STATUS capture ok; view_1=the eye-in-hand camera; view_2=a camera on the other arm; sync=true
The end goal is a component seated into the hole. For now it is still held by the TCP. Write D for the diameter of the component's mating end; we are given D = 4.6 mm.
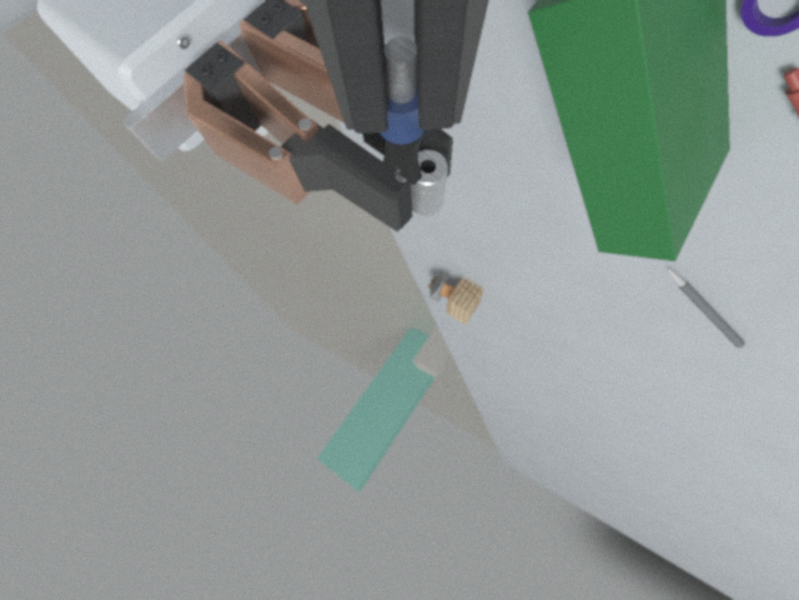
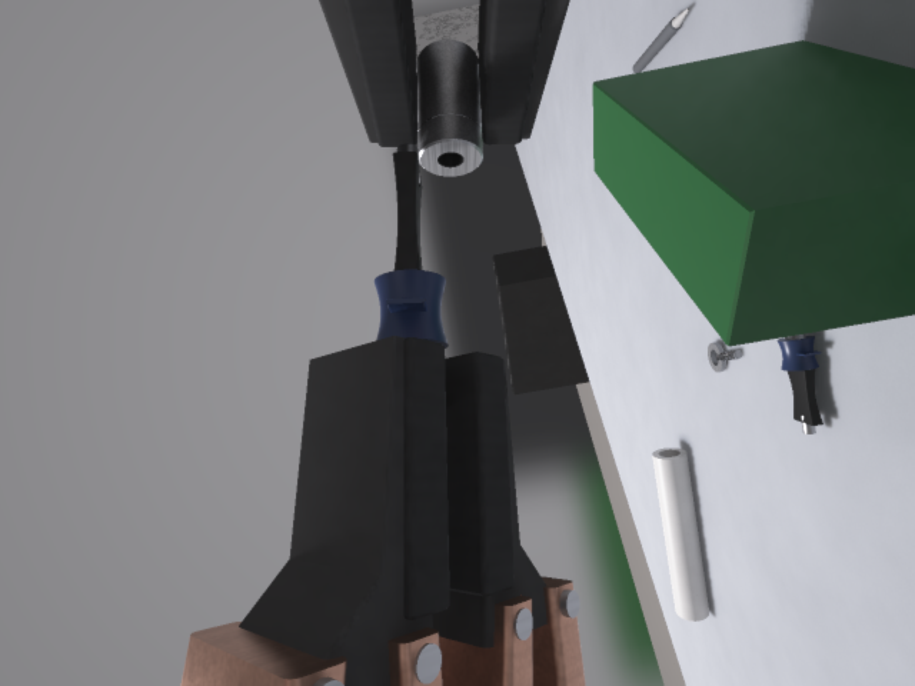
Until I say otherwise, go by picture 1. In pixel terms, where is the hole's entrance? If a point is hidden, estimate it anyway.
[428, 166]

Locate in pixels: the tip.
[402, 176]

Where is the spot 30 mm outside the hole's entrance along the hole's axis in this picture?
[431, 106]

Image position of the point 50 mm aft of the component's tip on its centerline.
[400, 61]

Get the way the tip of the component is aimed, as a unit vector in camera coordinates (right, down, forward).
[0.00, 0.28, 0.96]

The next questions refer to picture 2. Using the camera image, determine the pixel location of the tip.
[407, 150]

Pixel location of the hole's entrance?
[450, 160]

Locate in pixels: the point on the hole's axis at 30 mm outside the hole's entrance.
[455, 296]

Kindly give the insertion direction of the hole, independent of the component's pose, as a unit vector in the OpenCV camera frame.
[-0.03, -0.97, 0.24]

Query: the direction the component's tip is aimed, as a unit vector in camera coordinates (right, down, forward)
[-0.04, -0.97, 0.22]

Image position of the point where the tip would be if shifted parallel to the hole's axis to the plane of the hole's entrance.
[407, 149]

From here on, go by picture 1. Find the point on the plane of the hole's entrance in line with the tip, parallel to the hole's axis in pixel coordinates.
[402, 176]

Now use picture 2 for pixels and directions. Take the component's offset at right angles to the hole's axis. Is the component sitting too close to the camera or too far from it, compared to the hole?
Too close

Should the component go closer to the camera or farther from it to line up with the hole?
Farther

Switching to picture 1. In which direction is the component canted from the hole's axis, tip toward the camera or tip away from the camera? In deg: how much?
0°

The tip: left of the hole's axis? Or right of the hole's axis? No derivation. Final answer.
left

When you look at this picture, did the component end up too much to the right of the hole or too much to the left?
left
